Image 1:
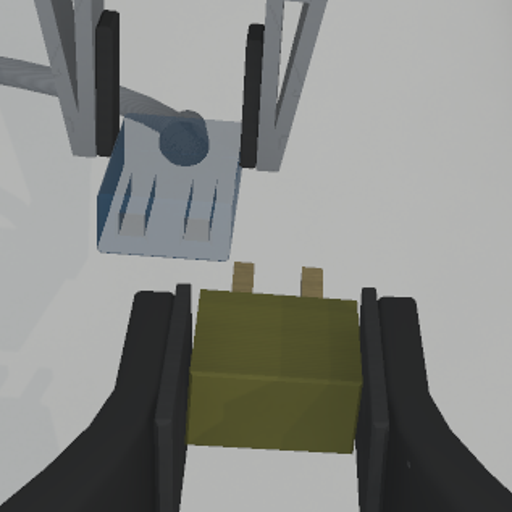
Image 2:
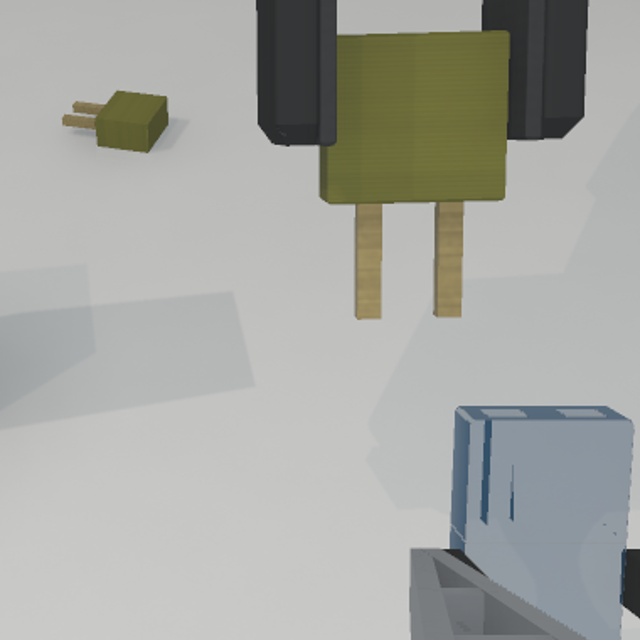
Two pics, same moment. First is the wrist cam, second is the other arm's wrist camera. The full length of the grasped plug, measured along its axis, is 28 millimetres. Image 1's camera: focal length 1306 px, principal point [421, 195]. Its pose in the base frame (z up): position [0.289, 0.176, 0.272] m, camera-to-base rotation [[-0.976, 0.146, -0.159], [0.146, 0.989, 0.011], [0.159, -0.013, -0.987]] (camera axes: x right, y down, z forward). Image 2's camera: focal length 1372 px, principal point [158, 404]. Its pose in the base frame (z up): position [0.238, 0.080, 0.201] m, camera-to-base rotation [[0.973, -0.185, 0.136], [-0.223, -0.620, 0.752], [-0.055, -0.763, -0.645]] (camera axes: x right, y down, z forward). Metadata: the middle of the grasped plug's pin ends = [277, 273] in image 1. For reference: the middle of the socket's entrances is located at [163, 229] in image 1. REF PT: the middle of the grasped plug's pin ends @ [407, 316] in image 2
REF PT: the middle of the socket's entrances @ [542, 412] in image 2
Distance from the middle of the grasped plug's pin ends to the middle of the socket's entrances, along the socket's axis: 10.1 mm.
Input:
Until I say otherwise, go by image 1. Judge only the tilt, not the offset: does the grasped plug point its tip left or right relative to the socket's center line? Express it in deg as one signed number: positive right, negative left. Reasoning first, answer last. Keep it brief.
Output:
Tip at [277, 273]
20 mm back along its center line: [274, 371]
If it were straight, that would be at [269, 374]
The difference has a component of 4.4 px right
At about 9.57 px/mm, that's 4.4 / 9.57 = 0.5 mm
Its back end leans asin(0.5 / 20) = 1° that way, so its tip points left
=> -1
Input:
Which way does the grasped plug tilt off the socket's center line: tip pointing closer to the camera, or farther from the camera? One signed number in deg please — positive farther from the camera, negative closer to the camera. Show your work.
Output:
If it were straight, the grasped plug would be seen about 32° from end-on
It's seen about 31° from end-on
Its back end leans 32 - 31 = 1° closer to the camera, so its tip points farther from the camera
=> +1
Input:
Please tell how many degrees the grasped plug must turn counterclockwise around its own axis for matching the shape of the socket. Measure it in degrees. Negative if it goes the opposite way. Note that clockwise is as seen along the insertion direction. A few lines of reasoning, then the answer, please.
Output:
Across its tip, its midline runs from [233, 270] to [321, 276]
Matched to the socket, that would run from [233, 271] to [321, 276]
So it's rolled about 1° clockwise
=> +1
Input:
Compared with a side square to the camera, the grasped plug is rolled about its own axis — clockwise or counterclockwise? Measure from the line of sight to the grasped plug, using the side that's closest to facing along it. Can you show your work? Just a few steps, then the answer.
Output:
Across its tip, its midline runs from [233, 270] to [321, 276]
Square to the camera, that would run from [233, 272] to [321, 274]
So it's rolled about 3° clockwise
=> Clockwise
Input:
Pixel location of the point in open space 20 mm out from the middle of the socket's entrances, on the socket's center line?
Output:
[142, 320]
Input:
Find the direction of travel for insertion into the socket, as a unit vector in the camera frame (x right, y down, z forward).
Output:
[-0.05, -0.48, 0.88]
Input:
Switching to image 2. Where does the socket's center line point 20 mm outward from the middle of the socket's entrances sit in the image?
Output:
[552, 217]
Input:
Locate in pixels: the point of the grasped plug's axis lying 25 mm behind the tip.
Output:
[410, 62]
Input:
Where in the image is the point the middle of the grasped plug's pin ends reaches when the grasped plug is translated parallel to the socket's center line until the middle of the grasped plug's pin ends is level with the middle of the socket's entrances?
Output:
[404, 415]
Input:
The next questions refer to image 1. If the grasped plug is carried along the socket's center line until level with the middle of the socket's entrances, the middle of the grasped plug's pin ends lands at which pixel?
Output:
[281, 230]
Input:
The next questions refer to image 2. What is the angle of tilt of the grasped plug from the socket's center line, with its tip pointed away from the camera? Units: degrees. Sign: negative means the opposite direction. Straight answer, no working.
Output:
+2
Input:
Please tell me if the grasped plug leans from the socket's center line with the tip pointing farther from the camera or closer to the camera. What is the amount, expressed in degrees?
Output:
Farther, 2 degrees
